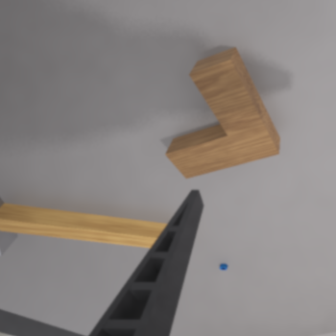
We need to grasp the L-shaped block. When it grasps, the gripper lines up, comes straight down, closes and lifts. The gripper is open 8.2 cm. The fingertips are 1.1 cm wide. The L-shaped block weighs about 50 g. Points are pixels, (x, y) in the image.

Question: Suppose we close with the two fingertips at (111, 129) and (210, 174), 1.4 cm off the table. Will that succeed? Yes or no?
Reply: No
